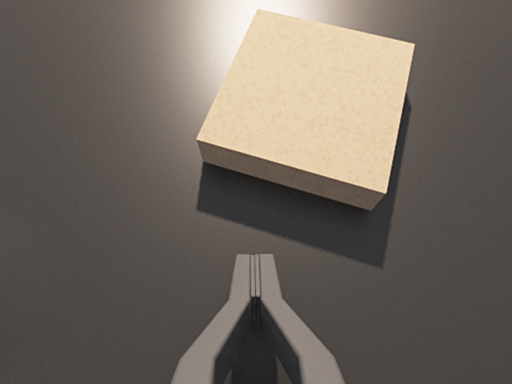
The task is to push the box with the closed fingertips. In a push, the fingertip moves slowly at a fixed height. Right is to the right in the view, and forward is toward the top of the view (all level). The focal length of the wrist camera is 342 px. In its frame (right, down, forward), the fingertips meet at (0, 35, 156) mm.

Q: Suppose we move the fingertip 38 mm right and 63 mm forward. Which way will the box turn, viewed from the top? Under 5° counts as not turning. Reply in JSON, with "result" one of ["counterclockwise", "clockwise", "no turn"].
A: {"result": "counterclockwise"}
